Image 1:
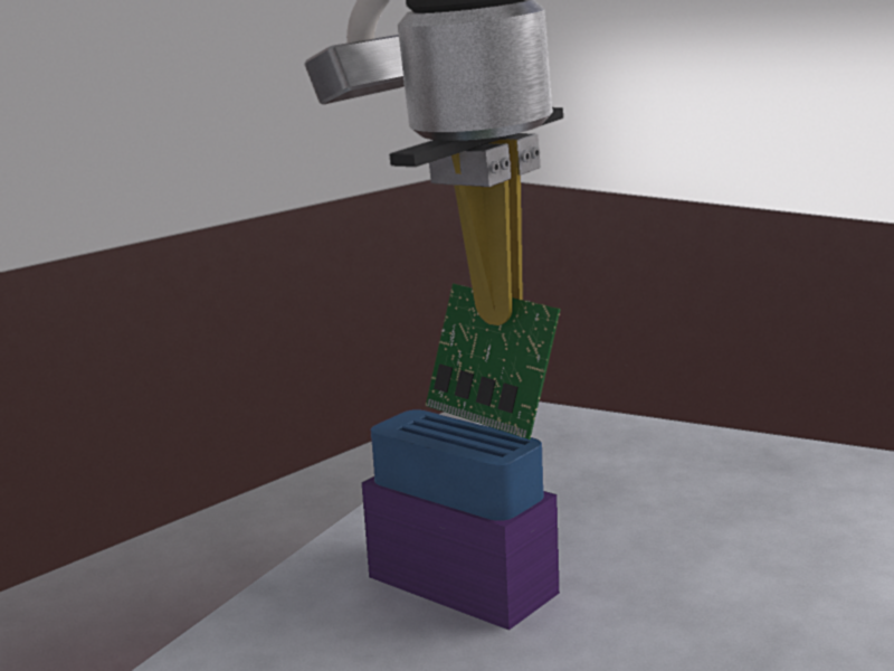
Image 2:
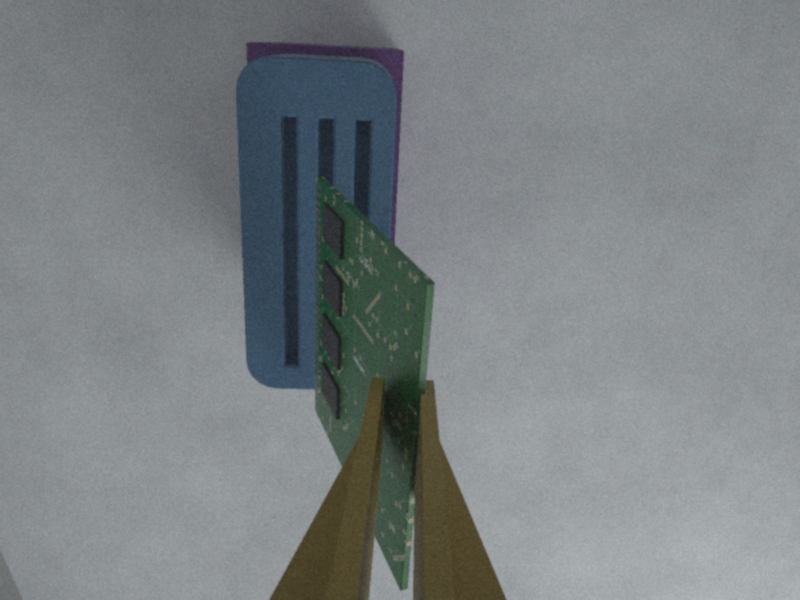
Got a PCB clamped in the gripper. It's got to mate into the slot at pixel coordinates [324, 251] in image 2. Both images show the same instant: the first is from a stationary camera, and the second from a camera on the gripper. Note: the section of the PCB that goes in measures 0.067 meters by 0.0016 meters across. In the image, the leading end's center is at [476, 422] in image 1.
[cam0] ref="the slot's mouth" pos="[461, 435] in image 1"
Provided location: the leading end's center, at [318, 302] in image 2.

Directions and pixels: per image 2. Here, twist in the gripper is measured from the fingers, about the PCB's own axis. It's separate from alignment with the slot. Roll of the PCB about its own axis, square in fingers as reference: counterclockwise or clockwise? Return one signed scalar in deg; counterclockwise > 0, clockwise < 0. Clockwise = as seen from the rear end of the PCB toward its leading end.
-1
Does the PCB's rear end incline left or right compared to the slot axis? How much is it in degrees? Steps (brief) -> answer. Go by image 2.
Leading end at [318, 302]
50 mm back along its center line: [385, 407]
If it were straight, that would be at [296, 399]
The difference has a component of 89.4 px right
At about 5.15 px/mm, that's 89.4 / 5.15 = 17.4 mm
Its rear end leans asin(17.4 / 50) = 20° that way, so its leading end points left
=> right, 20 degrees
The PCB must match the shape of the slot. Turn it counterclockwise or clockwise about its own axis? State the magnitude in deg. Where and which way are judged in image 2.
0 degrees
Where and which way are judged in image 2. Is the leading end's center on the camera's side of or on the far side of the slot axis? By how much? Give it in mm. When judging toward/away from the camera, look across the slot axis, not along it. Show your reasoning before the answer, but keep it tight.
Image 2: leading end at [318, 302], slot at [324, 251]
Image 1: leading end at [476, 422], slot at [461, 435]
Let g be the gap along the axis, d the offset away from image 2's camera, and s the offset to the right in image 2
s ≈ 1.4 mm
In image 2 it looks 13.2 mm out along the axis: 0.31 g + 0.95 d - 0.01 s = 13.2
In image 1 it looks 6.2 mm out along the axis: 0.93 g - 0.29 d + 0.23 s = 6.2
Solving: g = 9.7 mm, d = 10.8 mm
=> far side, 10.8 mm
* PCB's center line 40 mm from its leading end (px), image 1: [493, 345]
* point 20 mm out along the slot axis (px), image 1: [459, 398]
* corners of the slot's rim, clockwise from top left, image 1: [408, 423], [413, 421], [517, 447], [513, 450]
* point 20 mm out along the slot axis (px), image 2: [318, 276]
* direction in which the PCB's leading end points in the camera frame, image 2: [-0.37, -0.41, 0.83]
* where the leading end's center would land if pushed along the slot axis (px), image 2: [321, 288]
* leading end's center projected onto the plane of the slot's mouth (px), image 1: [477, 439]
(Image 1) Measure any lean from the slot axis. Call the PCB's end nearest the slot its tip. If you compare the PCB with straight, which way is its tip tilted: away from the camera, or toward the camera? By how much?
Toward the camera, 13 degrees
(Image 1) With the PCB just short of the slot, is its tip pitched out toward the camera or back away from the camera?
Out toward the camera
